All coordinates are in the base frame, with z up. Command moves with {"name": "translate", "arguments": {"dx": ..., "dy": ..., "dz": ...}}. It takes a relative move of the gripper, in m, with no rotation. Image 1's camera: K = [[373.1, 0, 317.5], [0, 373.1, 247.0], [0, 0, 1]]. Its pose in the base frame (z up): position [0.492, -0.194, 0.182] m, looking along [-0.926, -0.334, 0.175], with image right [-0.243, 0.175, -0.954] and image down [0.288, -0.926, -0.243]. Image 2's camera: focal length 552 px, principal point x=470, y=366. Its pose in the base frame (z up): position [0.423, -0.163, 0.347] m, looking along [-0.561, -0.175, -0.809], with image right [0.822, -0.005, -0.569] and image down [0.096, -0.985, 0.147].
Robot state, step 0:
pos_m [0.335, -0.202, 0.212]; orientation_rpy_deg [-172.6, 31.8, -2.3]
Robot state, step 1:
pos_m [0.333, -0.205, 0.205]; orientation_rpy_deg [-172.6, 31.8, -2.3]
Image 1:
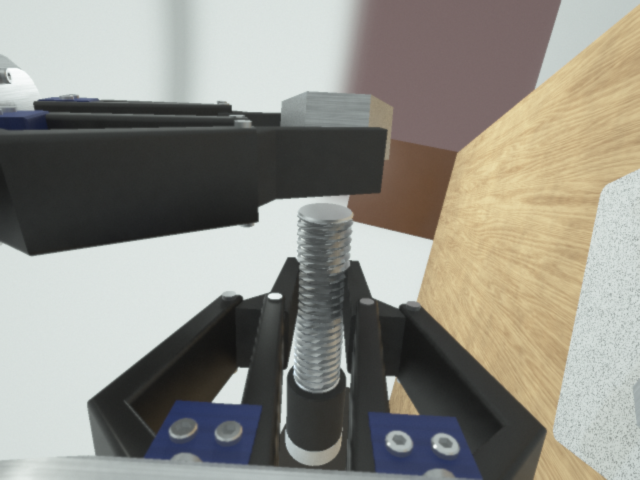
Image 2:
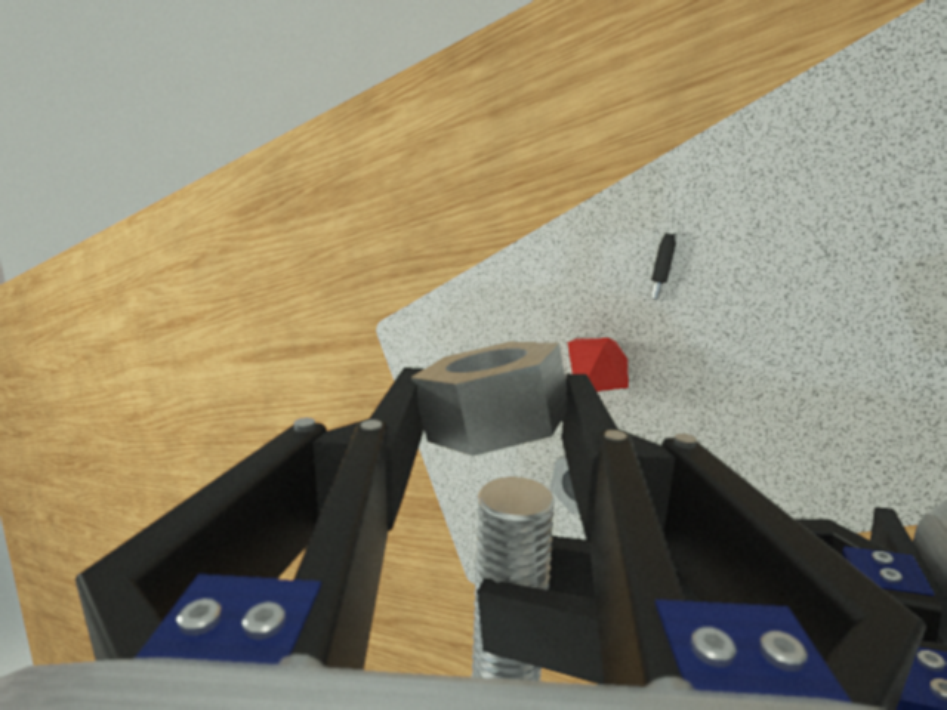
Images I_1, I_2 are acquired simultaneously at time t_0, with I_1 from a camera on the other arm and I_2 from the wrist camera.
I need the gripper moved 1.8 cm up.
{"name": "translate", "arguments": {"dx": 0.000, "dy": 0.000, "dz": 0.018}}
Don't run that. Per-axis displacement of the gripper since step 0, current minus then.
[-0.002, -0.003, -0.007]
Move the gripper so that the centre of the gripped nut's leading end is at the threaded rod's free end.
{"name": "translate", "arguments": {"dx": 0.005, "dy": -0.021, "dz": -0.002}}
